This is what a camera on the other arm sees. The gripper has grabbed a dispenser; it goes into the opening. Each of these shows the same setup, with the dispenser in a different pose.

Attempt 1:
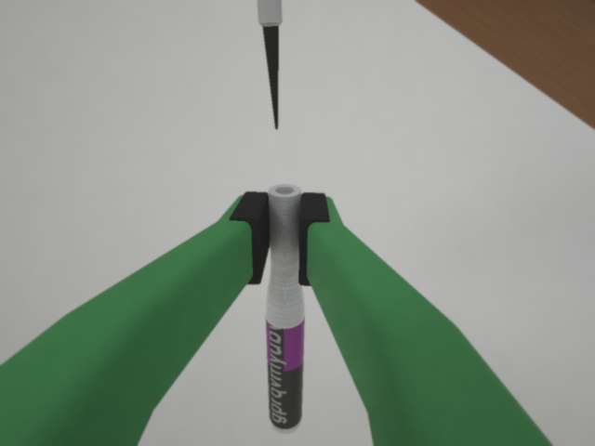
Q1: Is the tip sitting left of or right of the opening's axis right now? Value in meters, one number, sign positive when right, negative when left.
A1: -0.003

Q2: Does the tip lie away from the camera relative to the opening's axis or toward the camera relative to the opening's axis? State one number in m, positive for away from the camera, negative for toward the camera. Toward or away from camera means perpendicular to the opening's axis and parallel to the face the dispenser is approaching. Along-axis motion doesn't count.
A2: +0.001

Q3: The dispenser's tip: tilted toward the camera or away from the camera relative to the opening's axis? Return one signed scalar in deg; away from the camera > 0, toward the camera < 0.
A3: 0.0

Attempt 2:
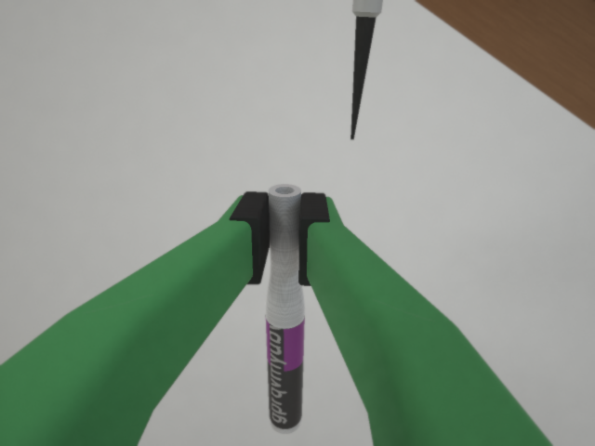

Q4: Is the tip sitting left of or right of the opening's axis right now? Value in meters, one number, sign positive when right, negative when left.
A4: +0.021

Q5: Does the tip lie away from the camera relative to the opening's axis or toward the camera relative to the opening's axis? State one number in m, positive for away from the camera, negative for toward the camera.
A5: -0.018

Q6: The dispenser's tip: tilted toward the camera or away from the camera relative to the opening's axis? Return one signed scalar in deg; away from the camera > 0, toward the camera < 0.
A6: +1.3

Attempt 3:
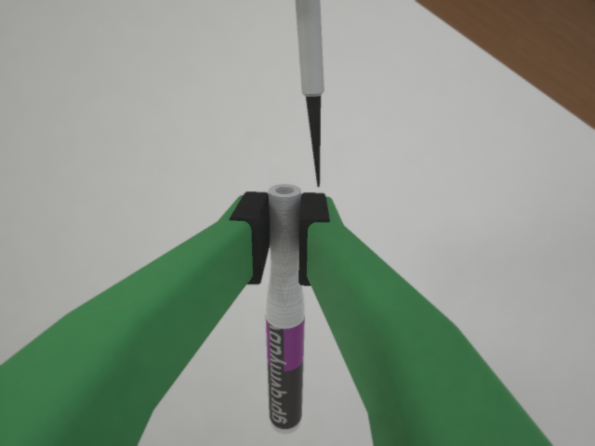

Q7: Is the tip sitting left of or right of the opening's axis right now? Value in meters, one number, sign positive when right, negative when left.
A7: +0.012

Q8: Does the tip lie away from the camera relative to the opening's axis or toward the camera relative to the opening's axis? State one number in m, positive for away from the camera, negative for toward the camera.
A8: -0.003

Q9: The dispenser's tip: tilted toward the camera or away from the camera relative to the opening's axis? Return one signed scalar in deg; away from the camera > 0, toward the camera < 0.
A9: -1.1

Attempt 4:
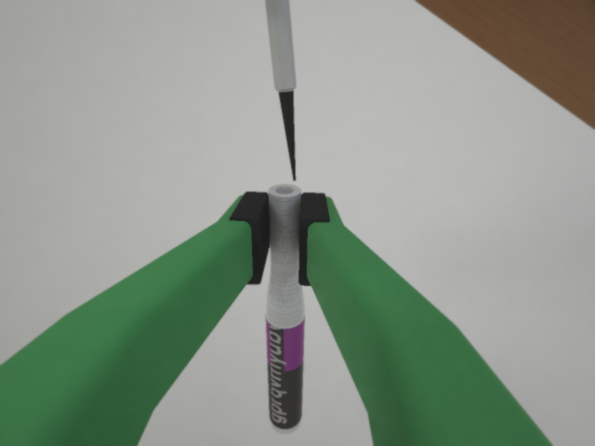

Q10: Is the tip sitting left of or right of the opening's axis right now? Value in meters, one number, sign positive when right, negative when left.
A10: +0.004

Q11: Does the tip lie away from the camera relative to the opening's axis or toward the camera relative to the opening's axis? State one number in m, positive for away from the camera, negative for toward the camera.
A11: +0.001

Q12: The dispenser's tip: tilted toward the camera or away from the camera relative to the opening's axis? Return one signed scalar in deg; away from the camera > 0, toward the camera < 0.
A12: -1.6

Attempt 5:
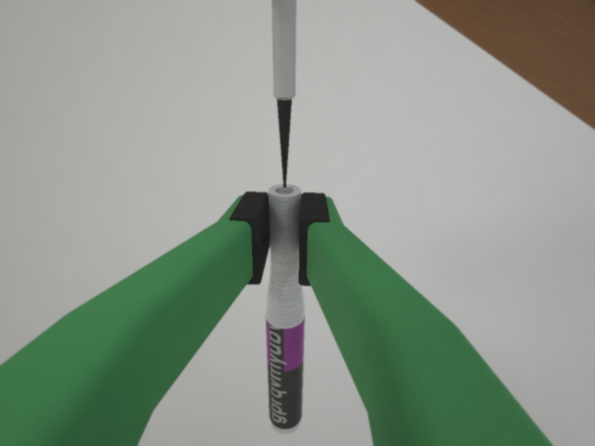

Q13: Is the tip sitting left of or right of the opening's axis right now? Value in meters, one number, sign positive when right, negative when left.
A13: 0.000

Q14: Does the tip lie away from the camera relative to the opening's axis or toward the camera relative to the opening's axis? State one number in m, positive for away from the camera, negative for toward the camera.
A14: 0.000

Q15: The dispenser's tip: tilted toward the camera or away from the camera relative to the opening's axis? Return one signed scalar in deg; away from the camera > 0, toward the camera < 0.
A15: 0.0

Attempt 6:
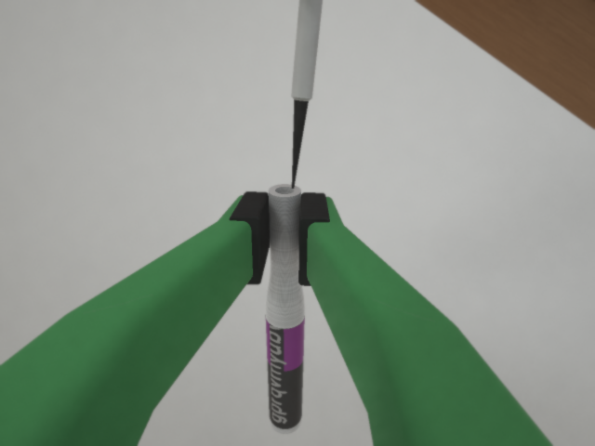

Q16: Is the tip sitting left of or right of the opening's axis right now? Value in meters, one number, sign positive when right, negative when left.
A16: +0.003

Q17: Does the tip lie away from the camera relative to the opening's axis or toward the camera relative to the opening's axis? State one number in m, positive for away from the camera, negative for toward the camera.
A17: +0.001

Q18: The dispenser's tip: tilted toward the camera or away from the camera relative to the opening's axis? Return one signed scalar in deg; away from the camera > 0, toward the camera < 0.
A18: -5.4

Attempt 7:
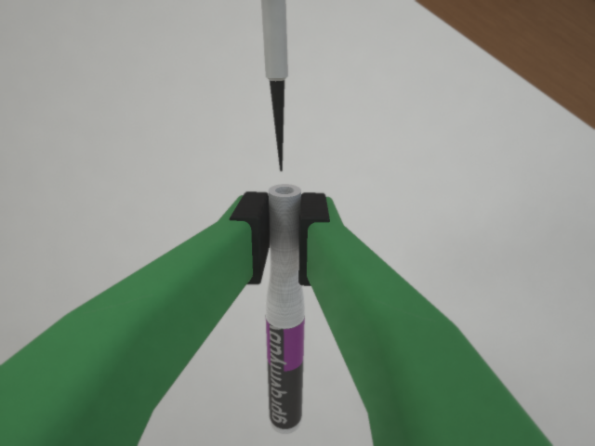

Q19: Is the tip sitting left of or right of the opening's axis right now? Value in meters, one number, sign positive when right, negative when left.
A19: -0.001

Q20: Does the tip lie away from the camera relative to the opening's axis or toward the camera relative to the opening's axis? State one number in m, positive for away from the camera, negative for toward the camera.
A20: +0.001

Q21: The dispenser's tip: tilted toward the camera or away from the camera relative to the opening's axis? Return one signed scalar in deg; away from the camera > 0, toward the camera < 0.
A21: +1.8

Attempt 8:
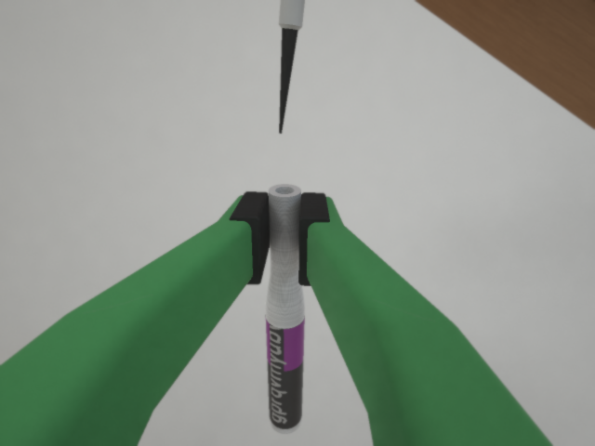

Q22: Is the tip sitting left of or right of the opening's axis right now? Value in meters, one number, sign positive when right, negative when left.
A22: -0.001

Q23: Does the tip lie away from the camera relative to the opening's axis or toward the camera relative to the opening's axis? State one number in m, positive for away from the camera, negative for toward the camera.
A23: -0.002

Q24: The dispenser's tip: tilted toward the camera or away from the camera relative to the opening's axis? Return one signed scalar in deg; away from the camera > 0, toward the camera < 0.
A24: -5.7
